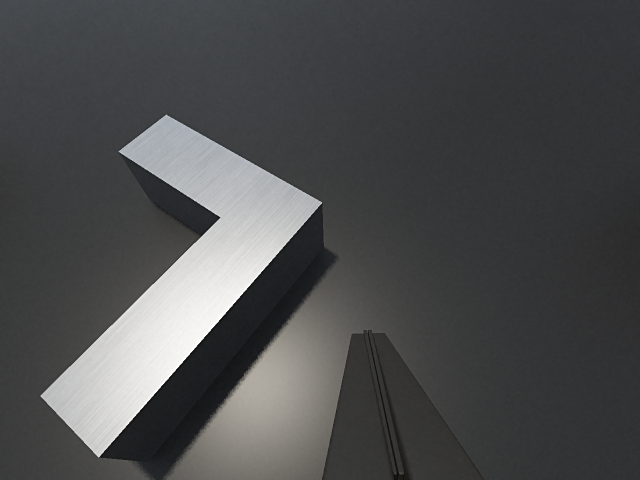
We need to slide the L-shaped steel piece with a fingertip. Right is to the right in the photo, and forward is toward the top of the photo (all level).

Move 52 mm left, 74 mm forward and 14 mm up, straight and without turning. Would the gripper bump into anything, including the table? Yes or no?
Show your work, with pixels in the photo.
Path of the gripper's tip: (367, 358) to (198, 119)
Height above the table: 21 mm to 35 mm
After 37 mm, a finger hits the L-shaped steel piece at (279, 249).
Answer: Yes

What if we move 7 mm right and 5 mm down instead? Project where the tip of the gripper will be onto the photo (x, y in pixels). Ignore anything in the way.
(391, 363)

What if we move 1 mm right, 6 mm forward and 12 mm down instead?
(365, 348)

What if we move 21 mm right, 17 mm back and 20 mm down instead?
(442, 437)

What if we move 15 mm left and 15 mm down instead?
(311, 373)
